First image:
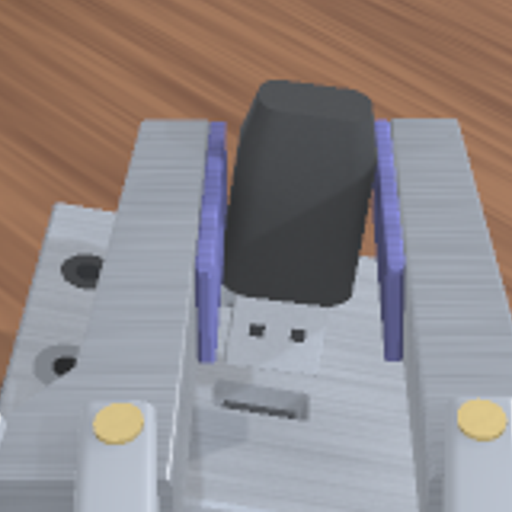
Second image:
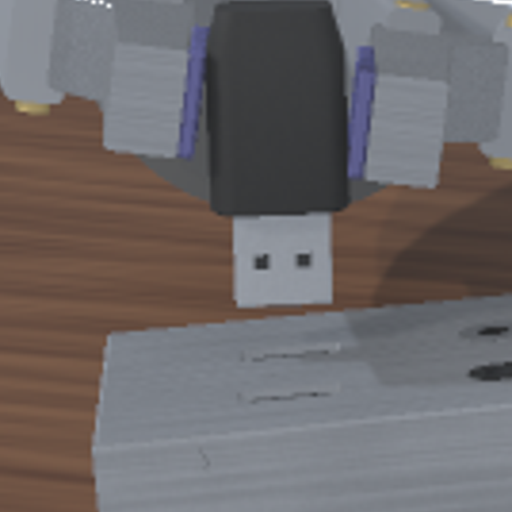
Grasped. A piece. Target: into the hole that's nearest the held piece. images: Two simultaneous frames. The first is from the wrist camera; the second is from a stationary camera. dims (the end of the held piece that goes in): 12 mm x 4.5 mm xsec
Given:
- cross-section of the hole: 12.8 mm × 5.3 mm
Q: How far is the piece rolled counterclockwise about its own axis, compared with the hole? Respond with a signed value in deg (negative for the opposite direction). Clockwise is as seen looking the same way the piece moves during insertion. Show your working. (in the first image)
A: Across its bottom, its midline runs from (225, 353) to (316, 365)
Matched to the hole, that would run from (225, 354) to (316, 364)
So it's rolled about 0°
Final answer: 0

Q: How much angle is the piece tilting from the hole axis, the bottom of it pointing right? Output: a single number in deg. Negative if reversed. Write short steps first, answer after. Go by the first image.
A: Bottom at (270, 359)
30 mm back along its center line: (306, 154)
If it were straight, that would be at (319, 155)
The difference has a component of 13.1 px left
At about 8.02 px/mm, that's 13.1 / 8.02 = 1.6 mm
Its upper end leans asin(1.6 / 30) = 3° that way, so its bottom points right
Final answer: +3
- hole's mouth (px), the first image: (261, 399)
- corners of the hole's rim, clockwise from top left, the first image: (214, 378), (308, 393), (309, 421), (212, 405)
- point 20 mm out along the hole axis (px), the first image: (292, 267)
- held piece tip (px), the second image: (284, 301)
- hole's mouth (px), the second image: (289, 351)
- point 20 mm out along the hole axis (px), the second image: (274, 194)
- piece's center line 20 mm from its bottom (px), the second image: (278, 144)
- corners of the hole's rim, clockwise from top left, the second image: (238, 351), (340, 341), (340, 351), (238, 361)
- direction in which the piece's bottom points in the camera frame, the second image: [0.02, 0.98, 0.20]
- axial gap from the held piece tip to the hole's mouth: 6.3 mm
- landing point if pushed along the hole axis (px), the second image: (289, 351)
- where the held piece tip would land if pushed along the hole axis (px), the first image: (261, 400)

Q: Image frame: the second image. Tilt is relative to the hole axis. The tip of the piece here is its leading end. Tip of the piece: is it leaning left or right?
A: Left.

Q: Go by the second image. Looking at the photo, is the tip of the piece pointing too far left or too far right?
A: It's pointing too far left.
